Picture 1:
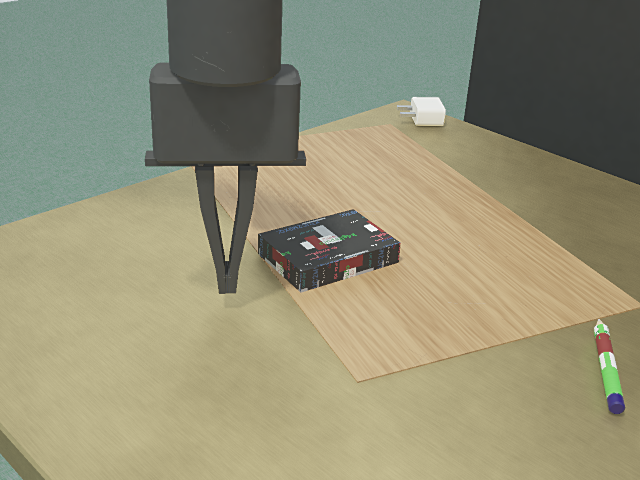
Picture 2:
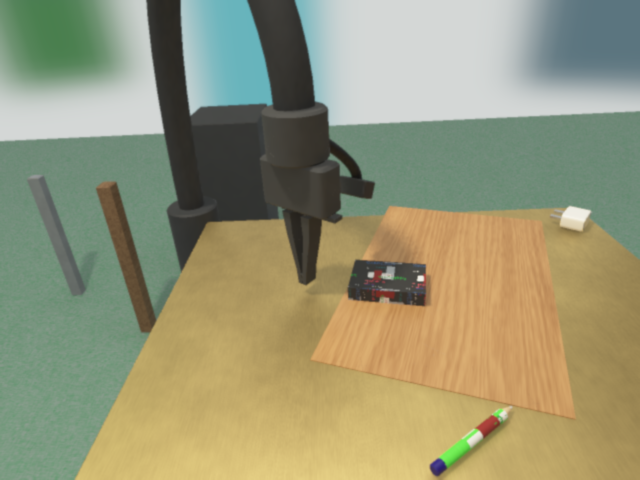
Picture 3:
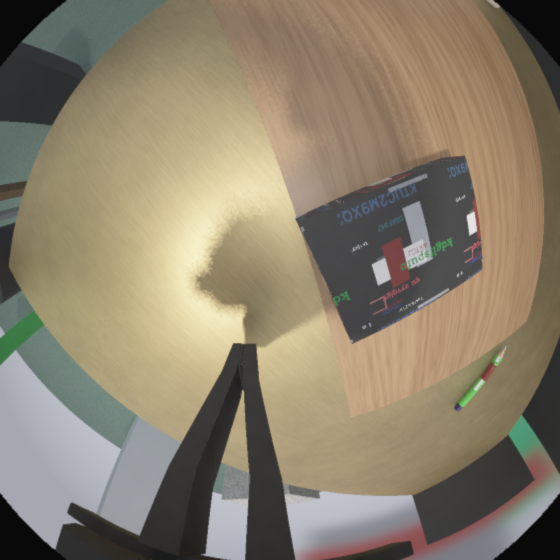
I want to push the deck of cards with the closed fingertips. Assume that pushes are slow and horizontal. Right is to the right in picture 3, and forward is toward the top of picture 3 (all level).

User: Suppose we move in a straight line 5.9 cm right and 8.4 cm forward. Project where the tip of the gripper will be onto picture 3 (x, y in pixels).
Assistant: (373, 200)

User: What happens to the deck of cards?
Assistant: It slides, and turns clockwise by about 35° (seen from above).
